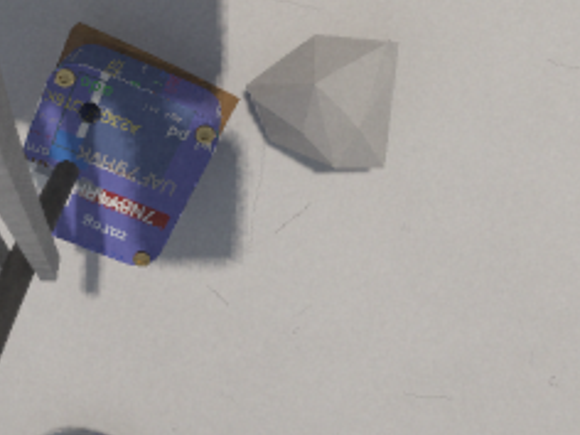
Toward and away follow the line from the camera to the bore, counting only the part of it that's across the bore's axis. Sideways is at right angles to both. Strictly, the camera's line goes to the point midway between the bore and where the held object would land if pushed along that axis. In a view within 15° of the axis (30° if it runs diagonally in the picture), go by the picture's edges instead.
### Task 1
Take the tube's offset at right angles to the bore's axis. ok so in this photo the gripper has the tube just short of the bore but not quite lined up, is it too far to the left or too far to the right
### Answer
too far to the right

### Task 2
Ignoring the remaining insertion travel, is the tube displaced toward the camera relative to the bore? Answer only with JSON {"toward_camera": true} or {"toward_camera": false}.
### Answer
{"toward_camera": false}

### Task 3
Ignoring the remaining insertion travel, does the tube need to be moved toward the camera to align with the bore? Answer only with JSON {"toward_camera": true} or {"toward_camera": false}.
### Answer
{"toward_camera": true}

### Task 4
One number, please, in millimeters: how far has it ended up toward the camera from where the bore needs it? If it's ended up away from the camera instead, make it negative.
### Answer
-2 mm
